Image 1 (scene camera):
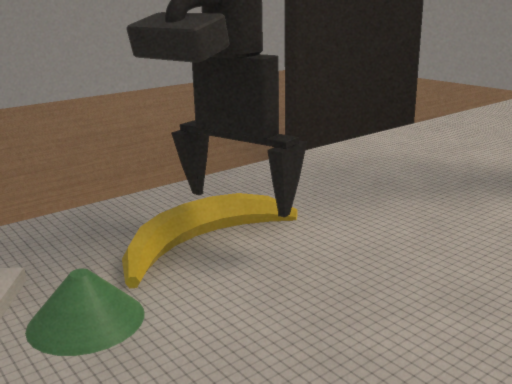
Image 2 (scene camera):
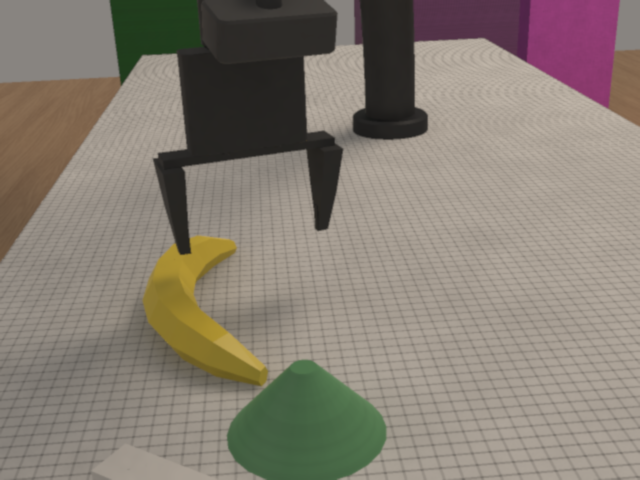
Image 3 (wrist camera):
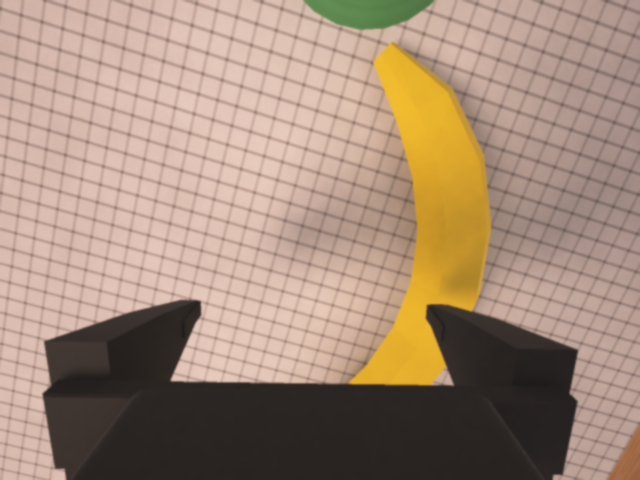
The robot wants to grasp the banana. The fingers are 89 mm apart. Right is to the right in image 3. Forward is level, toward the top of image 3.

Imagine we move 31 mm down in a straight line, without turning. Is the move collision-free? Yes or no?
No
